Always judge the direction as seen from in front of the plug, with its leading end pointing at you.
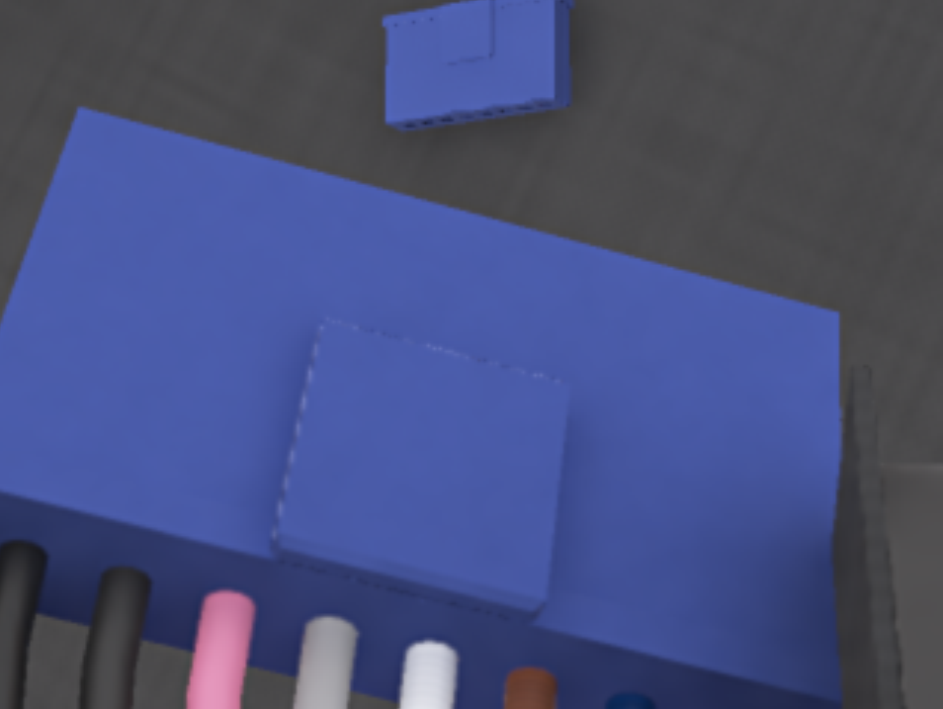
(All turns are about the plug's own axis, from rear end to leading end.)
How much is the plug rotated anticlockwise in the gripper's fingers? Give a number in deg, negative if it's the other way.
16
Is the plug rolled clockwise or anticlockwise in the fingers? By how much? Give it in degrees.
16 deg anticlockwise
